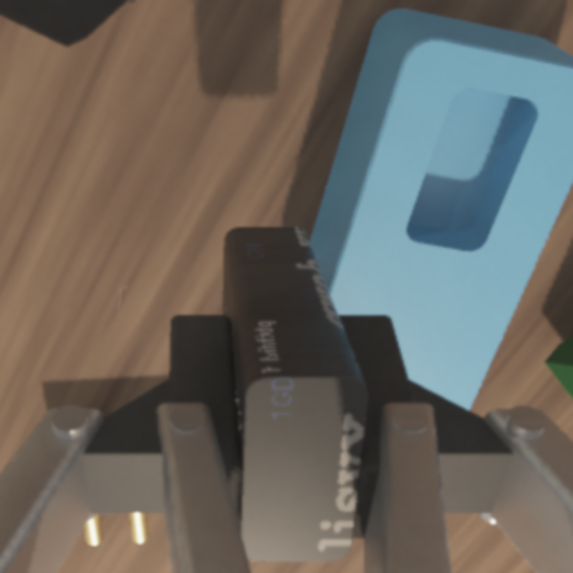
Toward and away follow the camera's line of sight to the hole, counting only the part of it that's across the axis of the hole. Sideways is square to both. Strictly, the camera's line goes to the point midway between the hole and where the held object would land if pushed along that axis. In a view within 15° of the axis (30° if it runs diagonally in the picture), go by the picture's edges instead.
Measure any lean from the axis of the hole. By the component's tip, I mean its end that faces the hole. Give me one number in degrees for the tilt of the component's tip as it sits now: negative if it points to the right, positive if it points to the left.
+2°
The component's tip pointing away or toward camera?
away
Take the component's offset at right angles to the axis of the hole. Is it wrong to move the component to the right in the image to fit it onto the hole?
No
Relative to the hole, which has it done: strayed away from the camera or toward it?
away
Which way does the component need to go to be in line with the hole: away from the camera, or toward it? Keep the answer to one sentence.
It needs to go toward the camera.
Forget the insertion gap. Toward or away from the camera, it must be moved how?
Toward the camera
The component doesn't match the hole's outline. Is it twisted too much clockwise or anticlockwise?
anticlockwise
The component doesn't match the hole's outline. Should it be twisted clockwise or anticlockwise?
clockwise
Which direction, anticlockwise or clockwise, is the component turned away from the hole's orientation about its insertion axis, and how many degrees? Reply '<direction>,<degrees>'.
anticlockwise,11
